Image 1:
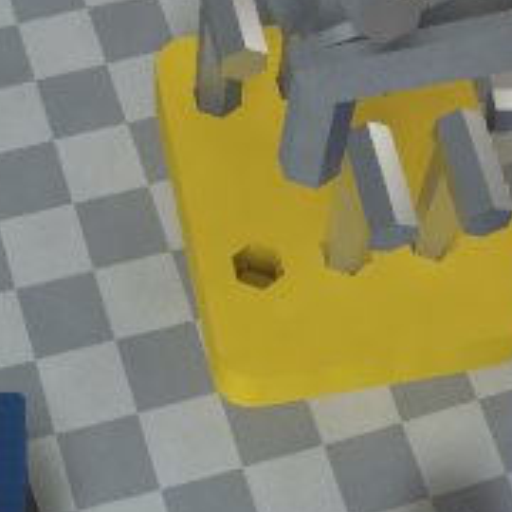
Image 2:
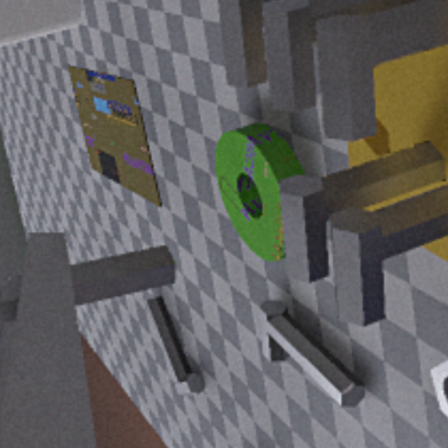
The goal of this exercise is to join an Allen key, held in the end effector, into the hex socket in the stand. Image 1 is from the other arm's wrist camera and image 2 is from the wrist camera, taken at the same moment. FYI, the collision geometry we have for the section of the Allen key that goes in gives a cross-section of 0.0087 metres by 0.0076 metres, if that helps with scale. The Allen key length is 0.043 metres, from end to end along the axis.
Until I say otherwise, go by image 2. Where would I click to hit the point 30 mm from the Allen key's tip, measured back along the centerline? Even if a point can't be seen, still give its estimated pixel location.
(27, 295)
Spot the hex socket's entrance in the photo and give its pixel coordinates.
(376, 136)
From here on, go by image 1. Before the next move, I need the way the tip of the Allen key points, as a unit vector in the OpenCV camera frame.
[0.01, 0.70, 0.71]
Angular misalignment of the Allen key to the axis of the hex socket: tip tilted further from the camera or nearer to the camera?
Nearer
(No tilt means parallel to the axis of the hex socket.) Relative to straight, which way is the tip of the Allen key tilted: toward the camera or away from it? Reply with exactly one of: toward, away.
toward
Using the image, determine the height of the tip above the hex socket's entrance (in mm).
50.4 mm
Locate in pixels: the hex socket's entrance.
(258, 265)
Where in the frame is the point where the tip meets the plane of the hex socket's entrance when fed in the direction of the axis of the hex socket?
(273, 332)
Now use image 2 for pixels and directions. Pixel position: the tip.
(167, 264)
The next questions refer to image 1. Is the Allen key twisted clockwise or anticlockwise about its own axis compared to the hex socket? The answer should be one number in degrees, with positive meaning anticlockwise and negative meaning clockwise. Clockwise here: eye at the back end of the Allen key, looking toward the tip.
0
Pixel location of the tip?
(307, 168)
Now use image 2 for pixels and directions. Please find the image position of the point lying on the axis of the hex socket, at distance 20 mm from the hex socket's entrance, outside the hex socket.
(293, 163)
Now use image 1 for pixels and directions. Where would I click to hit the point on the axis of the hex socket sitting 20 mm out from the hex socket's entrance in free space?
(268, 204)
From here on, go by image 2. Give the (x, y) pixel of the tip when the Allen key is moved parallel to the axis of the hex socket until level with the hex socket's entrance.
(378, 189)
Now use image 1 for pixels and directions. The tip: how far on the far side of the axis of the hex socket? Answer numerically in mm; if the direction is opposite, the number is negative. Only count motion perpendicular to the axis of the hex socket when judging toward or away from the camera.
-11.6
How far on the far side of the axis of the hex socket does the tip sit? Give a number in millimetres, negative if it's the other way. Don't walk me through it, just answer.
-11.6
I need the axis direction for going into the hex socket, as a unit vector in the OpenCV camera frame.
[0.08, 0.55, 0.83]
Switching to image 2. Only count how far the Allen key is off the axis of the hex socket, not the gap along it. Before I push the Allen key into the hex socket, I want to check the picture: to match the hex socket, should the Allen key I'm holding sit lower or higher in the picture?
higher
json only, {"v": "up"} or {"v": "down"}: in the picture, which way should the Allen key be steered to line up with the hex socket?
{"v": "up"}
